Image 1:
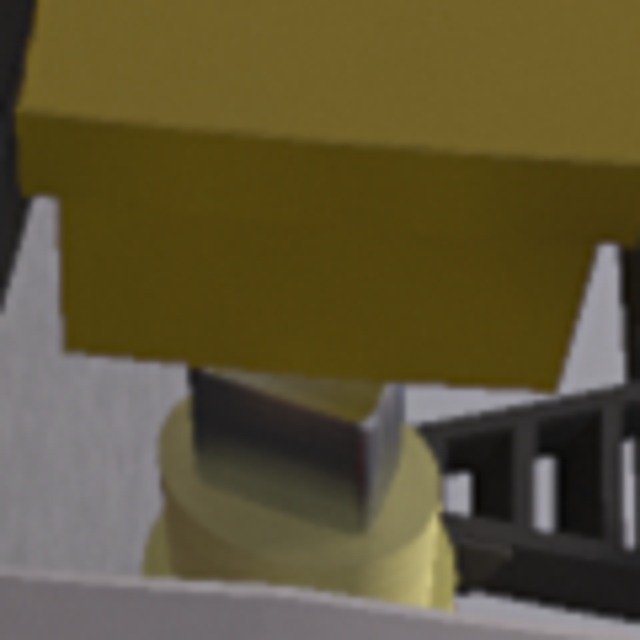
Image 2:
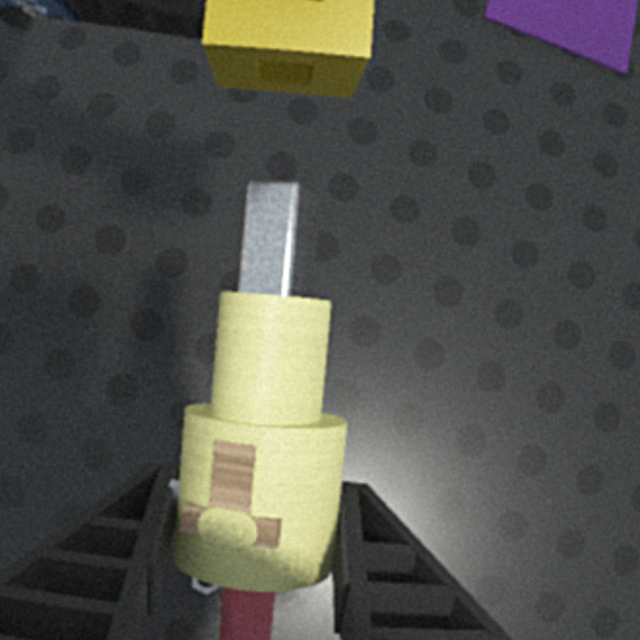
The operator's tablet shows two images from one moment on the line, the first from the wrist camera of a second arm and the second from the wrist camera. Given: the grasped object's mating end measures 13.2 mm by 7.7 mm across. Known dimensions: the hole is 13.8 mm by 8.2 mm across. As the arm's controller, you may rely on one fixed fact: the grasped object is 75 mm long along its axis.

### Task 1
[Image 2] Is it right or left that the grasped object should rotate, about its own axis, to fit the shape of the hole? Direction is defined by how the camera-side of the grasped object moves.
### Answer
Right
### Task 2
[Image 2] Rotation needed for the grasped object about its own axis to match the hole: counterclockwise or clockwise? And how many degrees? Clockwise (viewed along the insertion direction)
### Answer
18.4° clockwise
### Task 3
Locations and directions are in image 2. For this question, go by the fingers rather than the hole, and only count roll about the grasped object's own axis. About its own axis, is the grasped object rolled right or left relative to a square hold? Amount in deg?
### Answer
18.4° left
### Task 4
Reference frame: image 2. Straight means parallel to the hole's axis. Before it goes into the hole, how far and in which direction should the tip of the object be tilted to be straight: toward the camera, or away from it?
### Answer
3.4° toward the camera
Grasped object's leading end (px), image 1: (297,351)
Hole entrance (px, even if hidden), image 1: (321,219)
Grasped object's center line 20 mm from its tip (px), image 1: (298,494)
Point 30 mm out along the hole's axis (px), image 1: (291,465)
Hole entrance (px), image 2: (285,73)
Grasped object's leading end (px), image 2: (285,189)
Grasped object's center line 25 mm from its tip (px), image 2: (271,360)
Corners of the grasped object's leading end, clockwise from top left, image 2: (247,181), (297,182), (320,196), (275,195)
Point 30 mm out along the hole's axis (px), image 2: (267,275)
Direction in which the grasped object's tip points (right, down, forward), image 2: [0.09, -1.00, 0.04]
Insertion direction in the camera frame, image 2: [0.09, -1.00, -0.02]
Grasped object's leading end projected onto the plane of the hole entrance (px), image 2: (295,74)
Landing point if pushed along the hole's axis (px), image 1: (315,199)
